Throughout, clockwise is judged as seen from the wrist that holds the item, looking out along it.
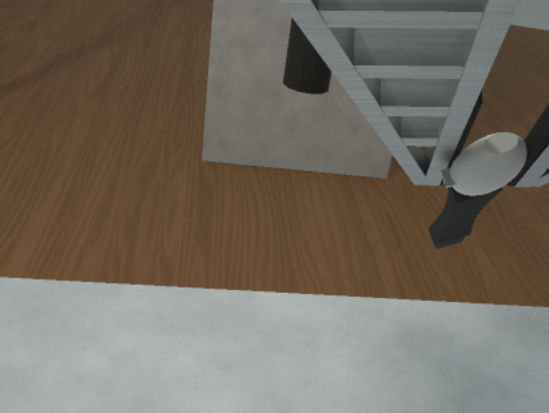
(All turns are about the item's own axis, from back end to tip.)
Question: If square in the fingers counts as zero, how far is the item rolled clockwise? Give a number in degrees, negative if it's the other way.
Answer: -17
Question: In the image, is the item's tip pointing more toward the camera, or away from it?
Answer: away
